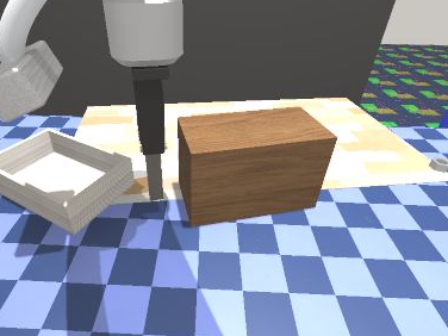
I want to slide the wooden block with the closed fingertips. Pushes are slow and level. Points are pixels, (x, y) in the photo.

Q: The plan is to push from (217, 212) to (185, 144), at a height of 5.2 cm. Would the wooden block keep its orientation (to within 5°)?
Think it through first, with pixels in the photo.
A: In the photo, it goes mostly up.
The center of mass is at (248, 163). Projected to the push's height, it's at (250, 149).
The push's line passes left of the center of mass.
Pushing up, left of the center of mass, turns it clockwise.
Answer: No
